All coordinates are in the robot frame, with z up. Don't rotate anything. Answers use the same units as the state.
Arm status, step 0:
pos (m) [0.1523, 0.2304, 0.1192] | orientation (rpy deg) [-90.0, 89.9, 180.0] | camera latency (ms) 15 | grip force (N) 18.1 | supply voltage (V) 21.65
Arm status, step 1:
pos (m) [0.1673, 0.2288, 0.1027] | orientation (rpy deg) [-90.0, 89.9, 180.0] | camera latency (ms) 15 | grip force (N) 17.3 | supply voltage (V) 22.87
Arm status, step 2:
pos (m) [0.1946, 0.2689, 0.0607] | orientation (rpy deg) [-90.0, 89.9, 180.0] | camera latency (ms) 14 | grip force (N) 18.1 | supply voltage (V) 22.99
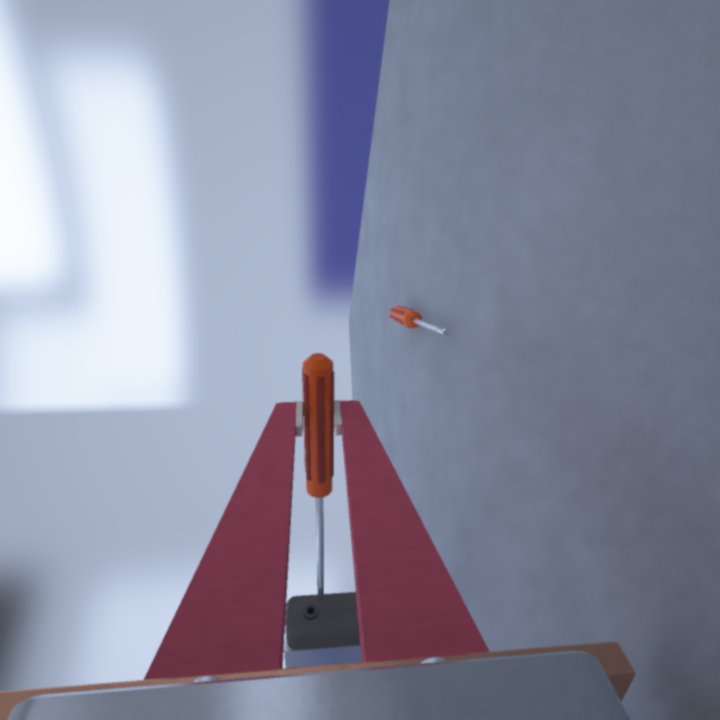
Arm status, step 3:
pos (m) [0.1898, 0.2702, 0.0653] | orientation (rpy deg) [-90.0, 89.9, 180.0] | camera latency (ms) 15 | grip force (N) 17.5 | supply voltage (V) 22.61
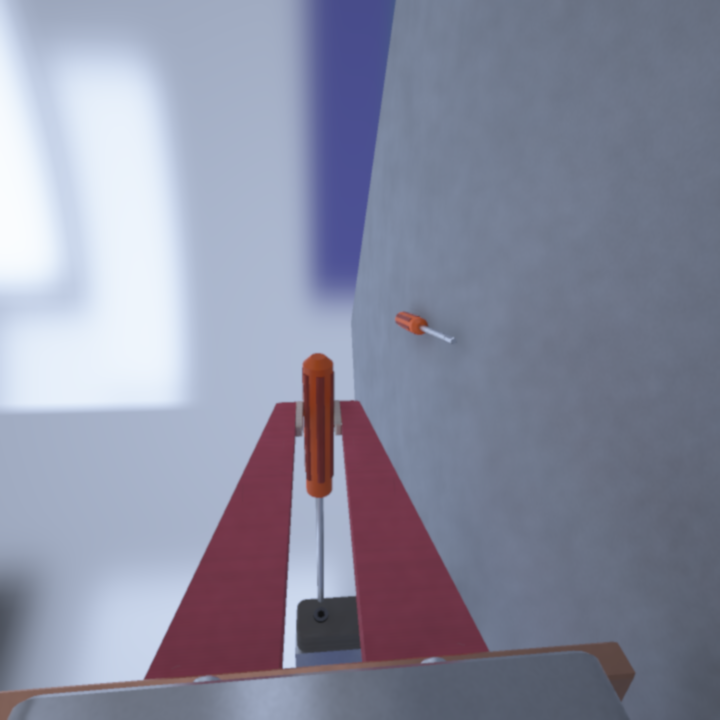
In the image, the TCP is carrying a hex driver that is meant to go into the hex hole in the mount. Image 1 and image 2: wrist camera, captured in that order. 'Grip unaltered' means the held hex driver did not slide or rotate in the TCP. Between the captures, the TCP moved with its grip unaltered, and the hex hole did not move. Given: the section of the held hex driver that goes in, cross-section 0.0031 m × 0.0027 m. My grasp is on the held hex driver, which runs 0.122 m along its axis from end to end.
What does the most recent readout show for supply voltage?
22.61 V

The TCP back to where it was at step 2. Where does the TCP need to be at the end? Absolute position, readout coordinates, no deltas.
[0.1946, 0.2689, 0.0607]
